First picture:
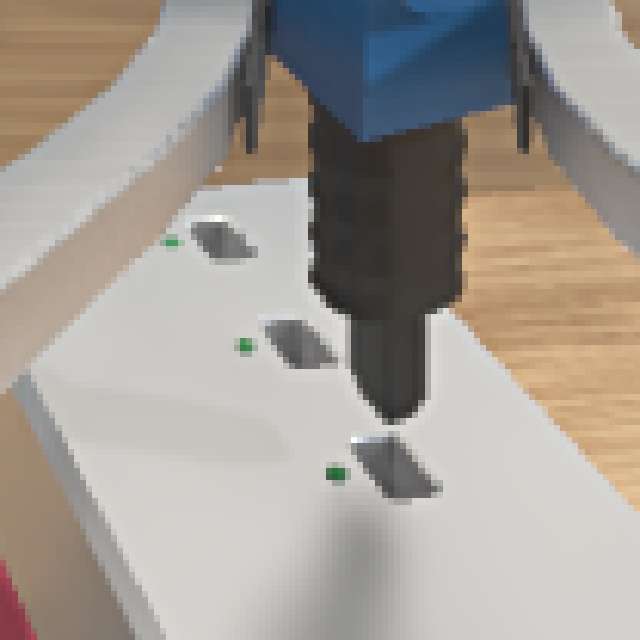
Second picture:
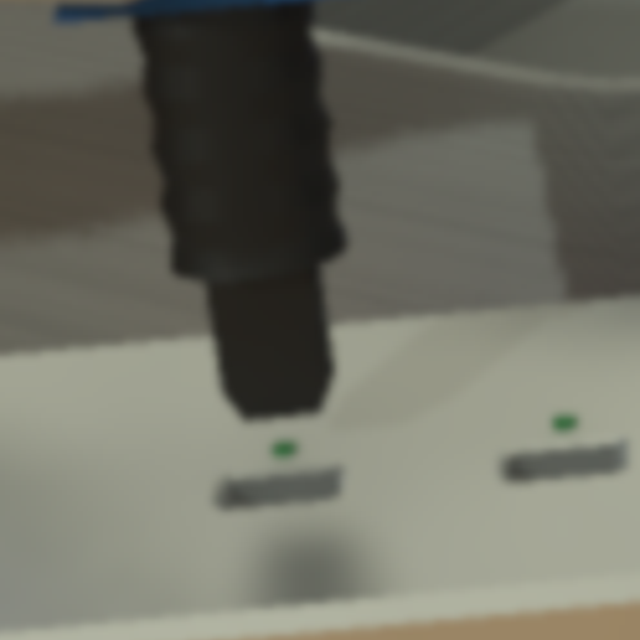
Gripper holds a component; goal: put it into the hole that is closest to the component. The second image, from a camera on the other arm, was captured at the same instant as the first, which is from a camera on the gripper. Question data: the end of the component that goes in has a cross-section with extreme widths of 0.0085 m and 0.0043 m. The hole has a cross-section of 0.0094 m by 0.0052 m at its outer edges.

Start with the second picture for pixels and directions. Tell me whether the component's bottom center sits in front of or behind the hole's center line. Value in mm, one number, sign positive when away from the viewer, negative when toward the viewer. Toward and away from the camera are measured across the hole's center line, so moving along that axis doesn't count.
0.9

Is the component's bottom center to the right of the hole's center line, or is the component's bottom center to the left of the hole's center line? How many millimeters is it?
Right, 1.2 mm

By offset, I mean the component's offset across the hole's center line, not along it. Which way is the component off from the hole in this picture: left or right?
right

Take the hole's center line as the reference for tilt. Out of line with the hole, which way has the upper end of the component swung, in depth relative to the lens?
Away from the lens

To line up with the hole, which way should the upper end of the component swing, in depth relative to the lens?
Toward the lens

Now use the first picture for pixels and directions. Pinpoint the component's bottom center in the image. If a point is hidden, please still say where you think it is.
[386, 403]

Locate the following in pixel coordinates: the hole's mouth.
[394, 465]

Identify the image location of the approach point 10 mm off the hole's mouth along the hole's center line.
[408, 366]

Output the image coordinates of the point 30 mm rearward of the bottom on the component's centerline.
[386, 101]

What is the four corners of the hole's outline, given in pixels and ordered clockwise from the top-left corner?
[347, 441], [397, 432], [443, 491], [391, 500]

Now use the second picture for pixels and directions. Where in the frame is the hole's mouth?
[279, 486]

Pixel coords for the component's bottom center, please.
[283, 411]

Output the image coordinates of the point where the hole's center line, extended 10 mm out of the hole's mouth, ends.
[259, 371]

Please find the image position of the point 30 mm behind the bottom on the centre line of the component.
[226, 28]

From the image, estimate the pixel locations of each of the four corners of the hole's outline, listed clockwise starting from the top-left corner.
[221, 476], [342, 464], [338, 497], [215, 508]

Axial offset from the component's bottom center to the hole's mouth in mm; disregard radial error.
5.8 mm

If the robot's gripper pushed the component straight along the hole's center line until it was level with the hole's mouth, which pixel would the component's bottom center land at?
[294, 478]

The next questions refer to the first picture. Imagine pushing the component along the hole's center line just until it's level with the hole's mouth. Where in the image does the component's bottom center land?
[378, 460]

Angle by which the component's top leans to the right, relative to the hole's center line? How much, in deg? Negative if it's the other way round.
-7

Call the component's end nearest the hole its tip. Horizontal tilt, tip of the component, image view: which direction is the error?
Right

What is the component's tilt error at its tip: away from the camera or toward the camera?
The tip is off by 4° away from the camera.
